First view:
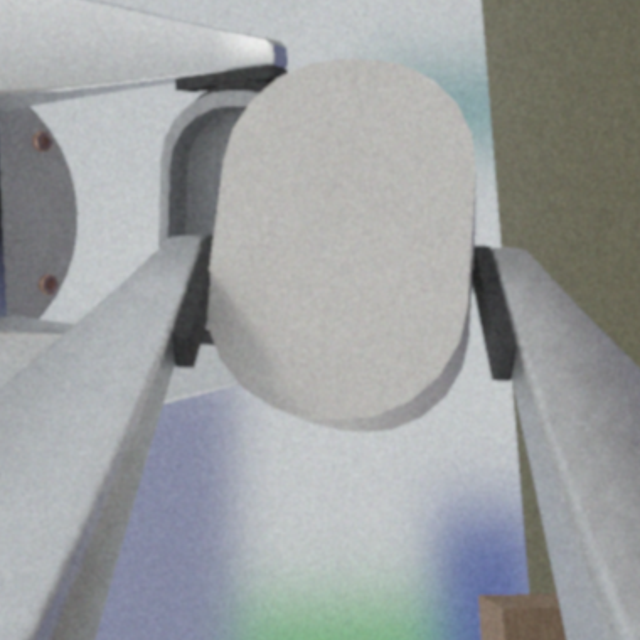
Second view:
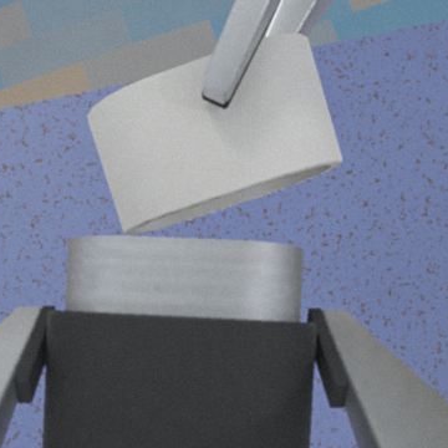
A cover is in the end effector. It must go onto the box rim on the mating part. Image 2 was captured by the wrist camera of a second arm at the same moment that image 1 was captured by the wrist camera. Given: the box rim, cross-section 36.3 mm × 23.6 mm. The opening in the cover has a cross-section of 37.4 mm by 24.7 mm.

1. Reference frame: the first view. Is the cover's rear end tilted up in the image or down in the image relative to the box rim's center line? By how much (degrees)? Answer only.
20 degrees up

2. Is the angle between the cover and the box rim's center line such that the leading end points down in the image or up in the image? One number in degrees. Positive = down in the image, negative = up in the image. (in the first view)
20

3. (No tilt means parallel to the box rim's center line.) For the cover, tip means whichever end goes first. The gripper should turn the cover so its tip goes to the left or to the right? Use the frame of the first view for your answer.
So the tip goes to the left.

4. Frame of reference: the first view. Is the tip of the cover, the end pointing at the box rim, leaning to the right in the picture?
Yes

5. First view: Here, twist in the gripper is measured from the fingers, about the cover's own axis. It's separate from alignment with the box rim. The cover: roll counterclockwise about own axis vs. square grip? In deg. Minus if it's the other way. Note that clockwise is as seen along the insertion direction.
-3

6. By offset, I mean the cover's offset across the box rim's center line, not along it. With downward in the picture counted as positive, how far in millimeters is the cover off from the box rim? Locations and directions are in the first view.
+7.6 mm

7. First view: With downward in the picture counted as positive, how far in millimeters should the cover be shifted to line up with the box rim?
-7.6 mm
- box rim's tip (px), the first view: (236, 214)
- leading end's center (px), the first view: (364, 275)
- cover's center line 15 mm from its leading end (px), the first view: (348, 246)
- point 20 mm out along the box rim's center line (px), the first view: (203, 222)
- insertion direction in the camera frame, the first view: [0.11, -0.11, 0.99]
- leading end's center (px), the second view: (231, 200)
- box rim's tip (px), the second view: (185, 247)
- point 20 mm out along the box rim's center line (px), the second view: (191, 118)
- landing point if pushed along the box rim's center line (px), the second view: (227, 260)
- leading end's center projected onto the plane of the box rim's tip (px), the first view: (368, 266)

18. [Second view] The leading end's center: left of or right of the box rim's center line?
right
